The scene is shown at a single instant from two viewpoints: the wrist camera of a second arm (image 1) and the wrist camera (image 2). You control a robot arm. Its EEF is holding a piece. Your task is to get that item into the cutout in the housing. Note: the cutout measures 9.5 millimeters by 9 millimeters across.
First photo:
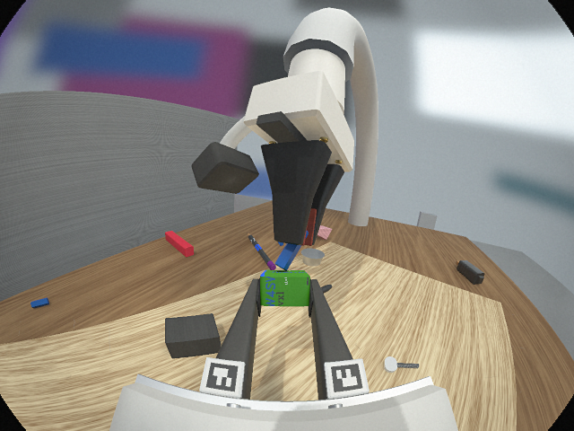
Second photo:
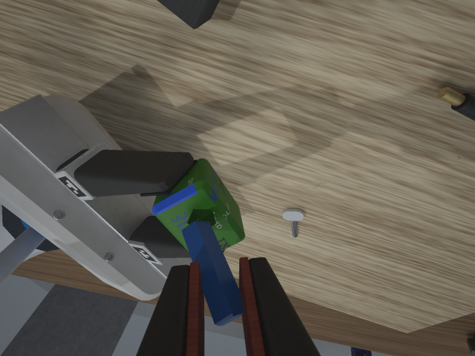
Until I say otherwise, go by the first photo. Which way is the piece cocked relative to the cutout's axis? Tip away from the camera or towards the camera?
towards

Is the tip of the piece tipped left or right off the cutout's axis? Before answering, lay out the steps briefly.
Tip at (279, 267)
10 mm back along its center line: (288, 253)
If it were straight, that would be at (280, 251)
The difference has a component of 8.3 px right
At about 1.64 px/mm, that's 8.3 / 1.64 = 5.1 mm
Its rear end leans asin(5.1 / 10) = 31° that way, so its tip points left
Answer: left

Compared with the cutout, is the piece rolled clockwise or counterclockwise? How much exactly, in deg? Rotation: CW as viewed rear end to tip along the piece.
clockwise, 28 deg

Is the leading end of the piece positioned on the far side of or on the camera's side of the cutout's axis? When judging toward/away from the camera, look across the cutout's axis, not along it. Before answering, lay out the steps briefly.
The first photo: tip at (279, 267), cutout at (280, 271)
The second photo: tip at (195, 226), cutout at (202, 219)
Let g be the gap along the axis, d the offset away from the first photo's camera, and s the offset to the right in the first photo
s ≈ -0.5 mm
In the first photo it looks 2.3 mm out along the axis: 0.99 g + 0.11 d = 2.3
In the second photo it looks -2.1 mm across the axis (right is positive): 0.82 d + 0.57 s = -2.1
Solving: g = 2.6 mm, d = -2.2 mm
Answer: camera's side

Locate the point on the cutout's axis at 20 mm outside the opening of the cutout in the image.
(281, 239)

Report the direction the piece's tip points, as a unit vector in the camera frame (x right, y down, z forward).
[-0.51, 0.83, -0.24]

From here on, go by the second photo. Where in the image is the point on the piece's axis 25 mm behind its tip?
(227, 307)

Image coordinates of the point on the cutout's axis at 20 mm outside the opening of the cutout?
(201, 268)

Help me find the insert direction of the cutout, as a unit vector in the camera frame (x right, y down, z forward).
[-0.12, -0.46, 0.88]

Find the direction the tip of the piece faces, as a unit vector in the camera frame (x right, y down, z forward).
[-0.42, -0.73, 0.54]

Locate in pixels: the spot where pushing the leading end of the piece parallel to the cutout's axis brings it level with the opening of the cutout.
(195, 221)

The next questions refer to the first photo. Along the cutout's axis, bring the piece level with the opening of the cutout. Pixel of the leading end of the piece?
(279, 271)
